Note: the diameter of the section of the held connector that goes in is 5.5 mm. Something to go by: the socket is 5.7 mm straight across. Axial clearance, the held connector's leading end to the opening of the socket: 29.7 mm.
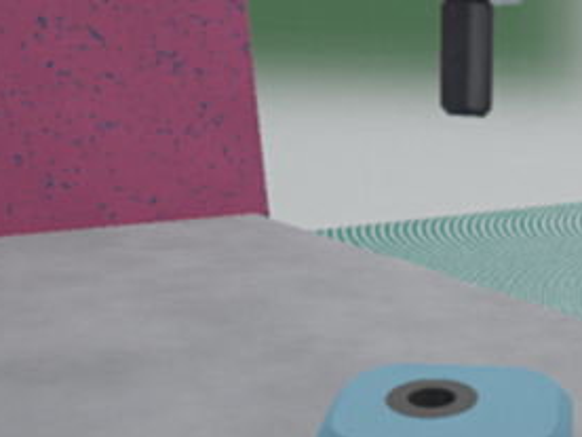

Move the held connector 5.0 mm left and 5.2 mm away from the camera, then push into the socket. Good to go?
Not yet. That move goes the wrong way. Swing the held connector's back end 3° left and 9° toward the camera, pivoting on its tip. Move the held connector 5.0 mm left and 5.2 mm toward the camera. Then guide it straight in.
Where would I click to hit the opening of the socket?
(432, 398)
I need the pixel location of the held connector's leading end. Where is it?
(466, 116)
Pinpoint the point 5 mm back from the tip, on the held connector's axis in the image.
(467, 63)
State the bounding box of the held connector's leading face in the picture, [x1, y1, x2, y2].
[447, 115, 484, 118]
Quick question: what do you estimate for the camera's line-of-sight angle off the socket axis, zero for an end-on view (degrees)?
65°
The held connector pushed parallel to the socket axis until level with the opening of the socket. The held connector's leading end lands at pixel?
(473, 378)
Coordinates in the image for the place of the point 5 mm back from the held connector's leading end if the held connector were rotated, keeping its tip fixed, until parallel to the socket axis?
(464, 63)
